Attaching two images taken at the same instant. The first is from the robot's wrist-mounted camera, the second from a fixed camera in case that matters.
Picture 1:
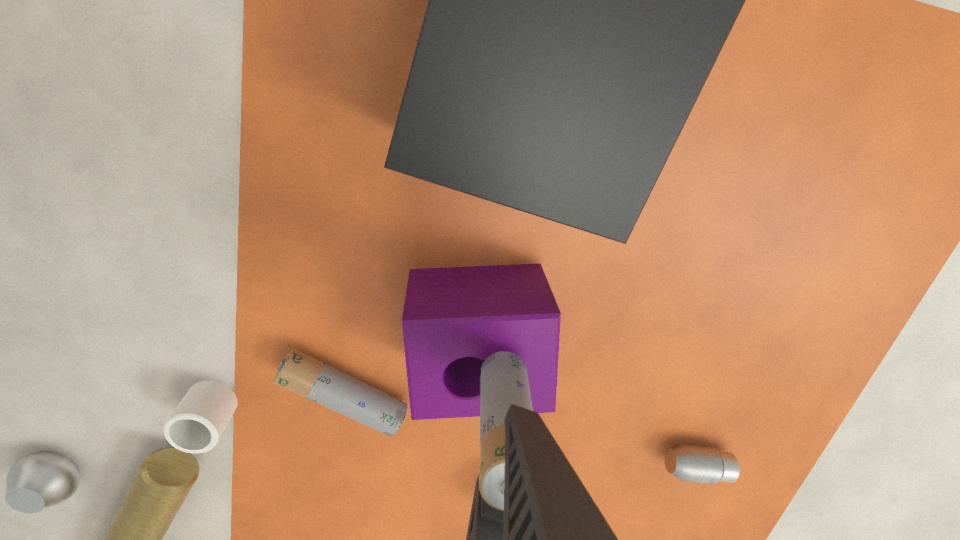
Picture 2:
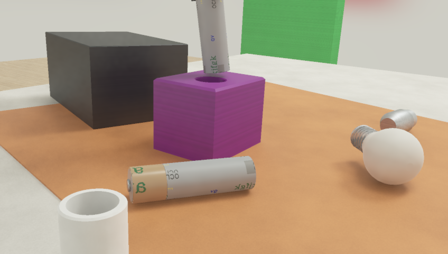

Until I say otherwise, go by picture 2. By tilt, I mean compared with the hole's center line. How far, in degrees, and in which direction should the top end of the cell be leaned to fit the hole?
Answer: 8.3° to the right

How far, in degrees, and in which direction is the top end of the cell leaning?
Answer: 8.3° to the left

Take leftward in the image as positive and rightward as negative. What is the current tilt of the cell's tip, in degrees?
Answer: -8.3°

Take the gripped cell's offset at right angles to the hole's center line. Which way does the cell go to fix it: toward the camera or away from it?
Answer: Toward the camera, 14.6 mm.

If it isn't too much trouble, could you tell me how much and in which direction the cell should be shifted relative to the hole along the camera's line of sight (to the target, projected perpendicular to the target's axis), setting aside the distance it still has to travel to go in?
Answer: 14.6 mm toward the camera

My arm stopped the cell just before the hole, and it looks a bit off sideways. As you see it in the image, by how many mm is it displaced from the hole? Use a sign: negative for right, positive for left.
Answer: -4.0 mm
